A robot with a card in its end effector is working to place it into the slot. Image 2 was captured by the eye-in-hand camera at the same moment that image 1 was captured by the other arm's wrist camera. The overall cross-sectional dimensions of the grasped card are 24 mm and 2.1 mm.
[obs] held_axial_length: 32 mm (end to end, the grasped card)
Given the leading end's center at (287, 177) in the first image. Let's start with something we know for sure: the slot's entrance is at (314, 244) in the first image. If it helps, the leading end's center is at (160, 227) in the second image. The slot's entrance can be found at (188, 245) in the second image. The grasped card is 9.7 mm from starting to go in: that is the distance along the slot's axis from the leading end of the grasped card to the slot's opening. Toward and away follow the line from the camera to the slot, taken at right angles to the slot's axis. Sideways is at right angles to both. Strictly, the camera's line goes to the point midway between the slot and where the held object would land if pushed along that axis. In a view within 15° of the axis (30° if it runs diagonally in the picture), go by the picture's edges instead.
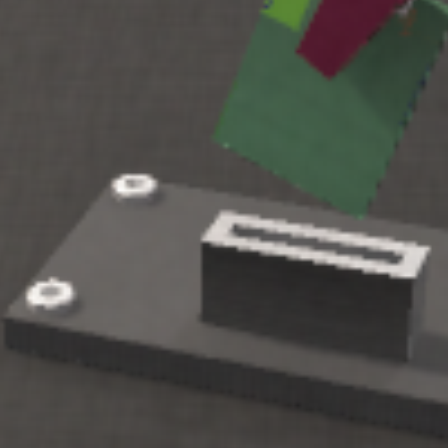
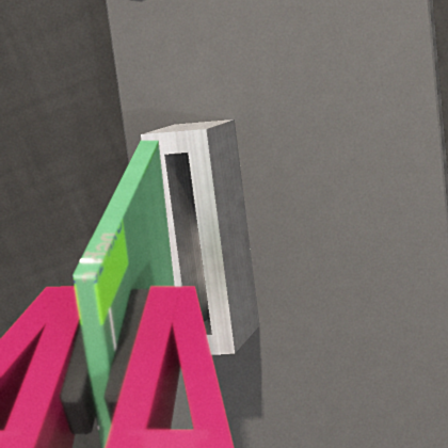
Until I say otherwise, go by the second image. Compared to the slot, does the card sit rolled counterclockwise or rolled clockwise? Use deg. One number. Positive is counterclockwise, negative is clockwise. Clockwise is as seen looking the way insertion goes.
-6.7

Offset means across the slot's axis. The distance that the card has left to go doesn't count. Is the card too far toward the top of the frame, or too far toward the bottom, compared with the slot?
Too far toward the top

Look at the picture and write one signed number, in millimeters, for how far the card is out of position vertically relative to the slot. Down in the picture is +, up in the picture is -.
-3.9 mm

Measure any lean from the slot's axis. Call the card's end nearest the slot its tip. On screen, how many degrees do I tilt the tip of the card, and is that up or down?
18.4°, down

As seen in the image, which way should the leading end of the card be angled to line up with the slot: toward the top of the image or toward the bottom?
bottom
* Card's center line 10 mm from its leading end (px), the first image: (313, 116)
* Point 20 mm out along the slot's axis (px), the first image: (321, 115)
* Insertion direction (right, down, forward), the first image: [0.03, 0.79, 0.61]
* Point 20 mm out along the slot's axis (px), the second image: (135, 281)
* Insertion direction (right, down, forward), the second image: [0.10, -0.20, 0.98]
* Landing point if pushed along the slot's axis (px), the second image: (184, 213)
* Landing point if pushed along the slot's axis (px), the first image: (285, 238)

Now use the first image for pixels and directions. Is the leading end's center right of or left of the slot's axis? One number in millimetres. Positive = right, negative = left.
-4.2
